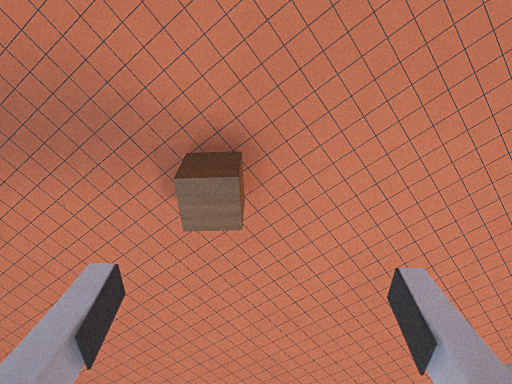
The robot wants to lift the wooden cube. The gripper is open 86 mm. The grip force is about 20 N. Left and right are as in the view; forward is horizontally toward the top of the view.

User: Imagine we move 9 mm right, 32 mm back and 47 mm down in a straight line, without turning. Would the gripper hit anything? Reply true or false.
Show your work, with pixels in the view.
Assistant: Path of the gripper's tip: (256, 280) to (275, 259)
Height above the table: 92 mm to 45 mm
Nothing is in the way.
Answer: false
